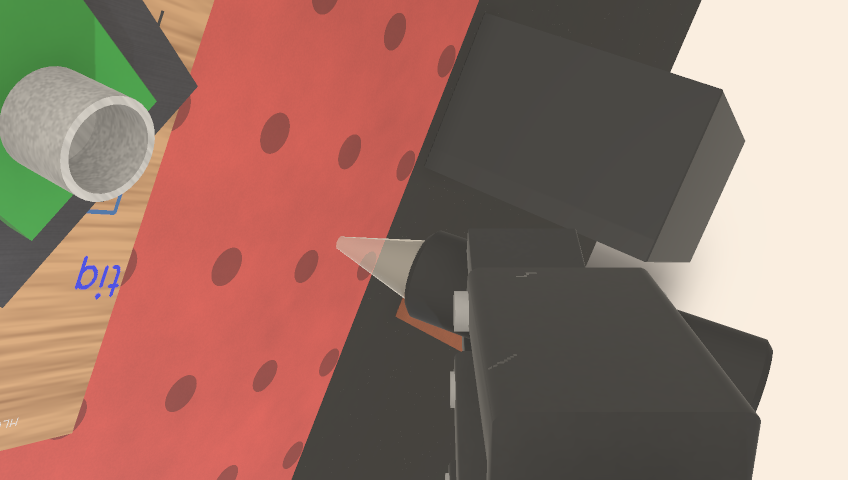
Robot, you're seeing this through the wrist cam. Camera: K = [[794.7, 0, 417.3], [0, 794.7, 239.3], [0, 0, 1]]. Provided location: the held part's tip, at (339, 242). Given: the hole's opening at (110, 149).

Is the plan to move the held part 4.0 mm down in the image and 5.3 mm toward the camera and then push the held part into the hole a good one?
Not yet. Swing the held part's tail end 6.7 deg down in the image and 5.1 deg toward the camera, pivoting on its leading end. Then make that move, and push it straight in.
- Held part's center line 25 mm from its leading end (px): (473, 290)
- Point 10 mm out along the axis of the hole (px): (145, 168)
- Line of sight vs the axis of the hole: 44.3 deg
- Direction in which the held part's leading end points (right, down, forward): [-0.90, -0.31, 0.32]
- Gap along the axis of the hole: 50.5 mm
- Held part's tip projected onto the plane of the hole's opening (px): (138, 141)
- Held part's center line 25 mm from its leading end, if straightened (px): (463, 305)
